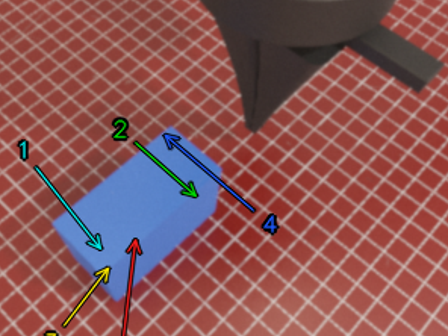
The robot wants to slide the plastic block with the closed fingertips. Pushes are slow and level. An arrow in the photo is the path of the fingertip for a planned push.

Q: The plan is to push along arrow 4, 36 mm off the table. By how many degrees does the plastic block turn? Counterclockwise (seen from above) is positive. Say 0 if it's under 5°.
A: 42
